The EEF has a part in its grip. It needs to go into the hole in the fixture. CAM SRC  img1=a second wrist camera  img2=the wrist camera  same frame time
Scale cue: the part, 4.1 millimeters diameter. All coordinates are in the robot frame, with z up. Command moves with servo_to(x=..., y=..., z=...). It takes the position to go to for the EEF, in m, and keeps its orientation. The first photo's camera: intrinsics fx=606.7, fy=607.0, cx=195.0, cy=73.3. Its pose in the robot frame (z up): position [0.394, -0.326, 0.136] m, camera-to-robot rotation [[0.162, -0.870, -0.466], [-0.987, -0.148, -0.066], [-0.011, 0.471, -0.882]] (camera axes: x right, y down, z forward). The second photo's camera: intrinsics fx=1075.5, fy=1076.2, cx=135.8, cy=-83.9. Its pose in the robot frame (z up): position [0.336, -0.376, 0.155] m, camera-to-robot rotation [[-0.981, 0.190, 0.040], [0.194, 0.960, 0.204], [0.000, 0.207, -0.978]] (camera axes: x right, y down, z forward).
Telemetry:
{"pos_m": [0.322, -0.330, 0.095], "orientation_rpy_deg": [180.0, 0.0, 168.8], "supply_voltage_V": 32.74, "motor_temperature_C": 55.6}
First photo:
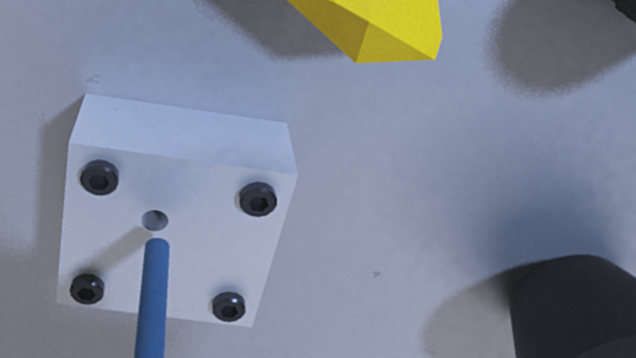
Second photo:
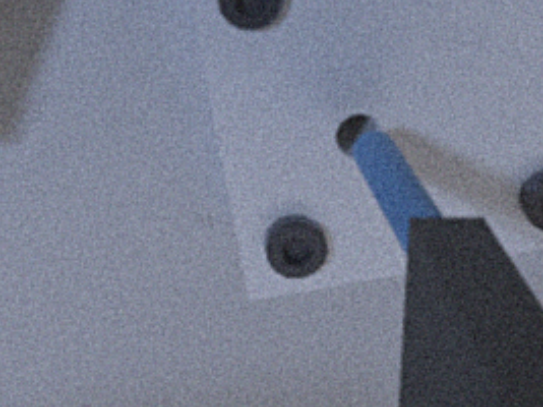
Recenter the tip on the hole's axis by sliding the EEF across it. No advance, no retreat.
servo_to(x=0.322, y=-0.329, z=0.095)
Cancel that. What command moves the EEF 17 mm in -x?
servo_to(x=0.305, y=-0.330, z=0.095)
